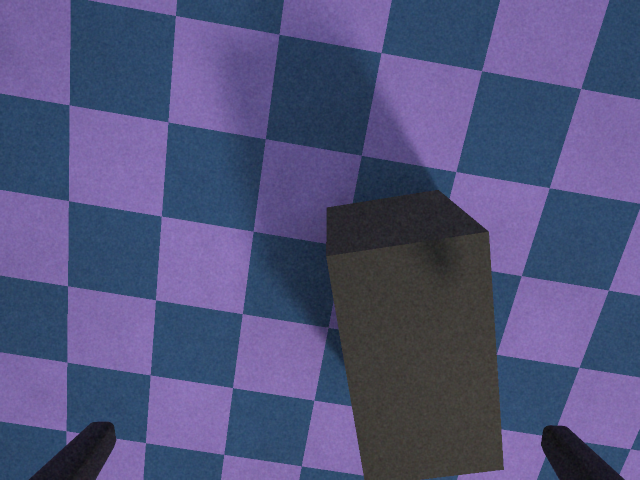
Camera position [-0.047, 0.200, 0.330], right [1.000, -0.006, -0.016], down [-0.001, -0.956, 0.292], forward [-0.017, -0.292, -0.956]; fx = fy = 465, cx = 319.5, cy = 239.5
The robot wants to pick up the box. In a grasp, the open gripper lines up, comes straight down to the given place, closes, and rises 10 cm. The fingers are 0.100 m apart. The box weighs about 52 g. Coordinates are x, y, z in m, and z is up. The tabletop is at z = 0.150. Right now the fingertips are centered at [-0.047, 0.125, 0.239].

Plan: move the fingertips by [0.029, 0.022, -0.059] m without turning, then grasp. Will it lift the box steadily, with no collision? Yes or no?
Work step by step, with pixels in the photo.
Open fingertips: [265, 260] and [559, 261]
Their height above the table: 0.030 m
Way in: clear.
The fingers overlap it by 0.030 m from their tips.
Width at the pads: 0.044 m
Once gripped, the pads press on it about 5° from head-on.
Weight: about 52 g
Center of mass: [405, 323], 0.024 m horizontally from the middle of where it's gripped
The pads can hold that.
Answer: Yes

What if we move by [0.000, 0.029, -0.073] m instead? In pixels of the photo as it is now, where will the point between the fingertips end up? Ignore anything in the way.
[327, 230]

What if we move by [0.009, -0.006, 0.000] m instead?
[365, 456]

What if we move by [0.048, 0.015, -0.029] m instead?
[496, 321]
